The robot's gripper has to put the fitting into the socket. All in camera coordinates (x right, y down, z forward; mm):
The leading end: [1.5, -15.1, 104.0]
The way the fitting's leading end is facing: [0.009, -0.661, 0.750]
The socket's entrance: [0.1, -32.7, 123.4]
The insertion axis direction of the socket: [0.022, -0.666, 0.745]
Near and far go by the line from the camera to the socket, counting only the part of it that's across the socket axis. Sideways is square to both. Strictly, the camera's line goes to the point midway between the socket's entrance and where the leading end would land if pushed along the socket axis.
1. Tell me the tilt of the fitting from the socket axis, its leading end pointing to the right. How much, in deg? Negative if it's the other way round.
-1
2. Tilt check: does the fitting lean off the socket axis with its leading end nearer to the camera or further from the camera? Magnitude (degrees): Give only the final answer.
0°
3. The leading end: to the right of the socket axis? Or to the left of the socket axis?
Right
